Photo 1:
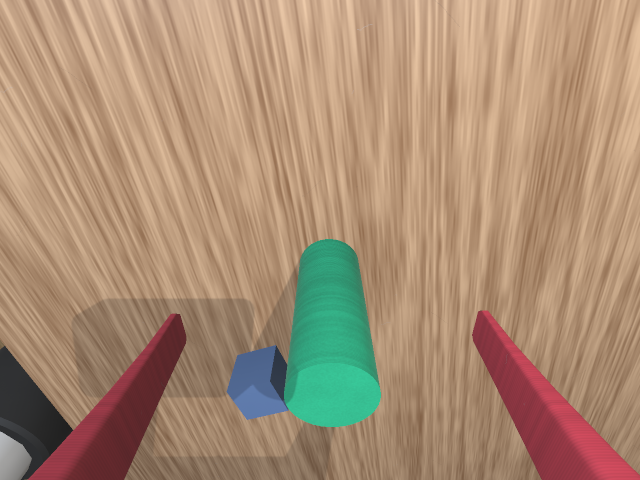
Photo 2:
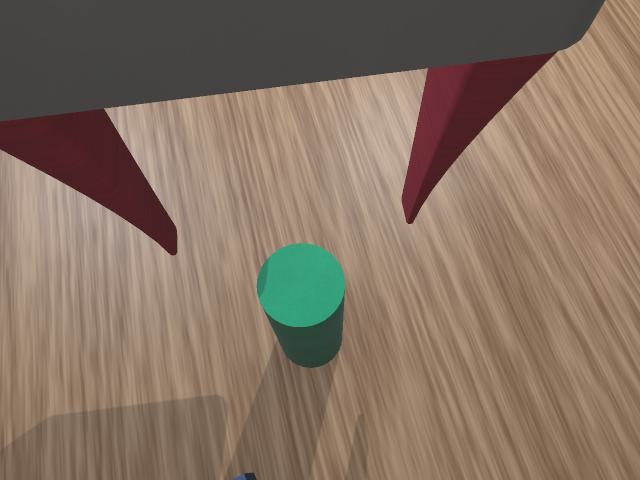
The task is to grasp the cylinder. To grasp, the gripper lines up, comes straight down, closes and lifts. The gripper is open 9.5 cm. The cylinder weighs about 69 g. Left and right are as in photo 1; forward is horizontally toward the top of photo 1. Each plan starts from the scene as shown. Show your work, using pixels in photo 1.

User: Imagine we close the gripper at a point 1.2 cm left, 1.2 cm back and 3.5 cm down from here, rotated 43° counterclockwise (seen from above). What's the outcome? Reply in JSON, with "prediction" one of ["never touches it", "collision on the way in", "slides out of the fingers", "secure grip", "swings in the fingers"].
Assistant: Open fingertips: (230, 343) and (383, 219)
Their height above the table: 4.4 cm
Way in: clear.
The fingers overlap it by 4.1 cm from their tips.
They meet a corner or a slope.
That's too steep for friction to hold.
Answer: {"prediction": "slides out of the fingers"}

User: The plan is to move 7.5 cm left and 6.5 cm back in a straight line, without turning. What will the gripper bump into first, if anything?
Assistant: Path of the gripper's tip: (328, 324) to (147, 440)
Height above the table: 8.0 cm to 8.0 cm
After 3.9 cm, a finger hits the cylinder at (379, 399).
Answer: The cylinder
